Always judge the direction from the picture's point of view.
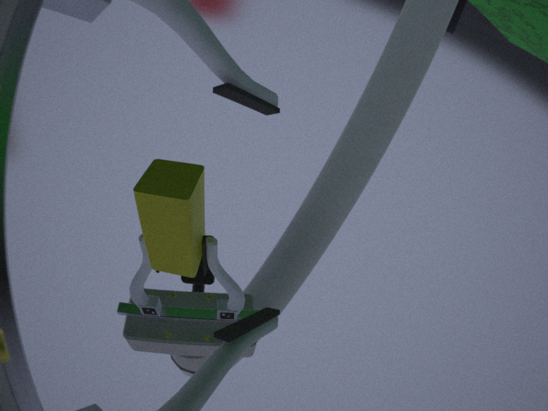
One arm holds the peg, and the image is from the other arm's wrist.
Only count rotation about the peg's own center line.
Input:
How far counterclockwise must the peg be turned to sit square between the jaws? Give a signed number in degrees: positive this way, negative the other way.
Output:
10
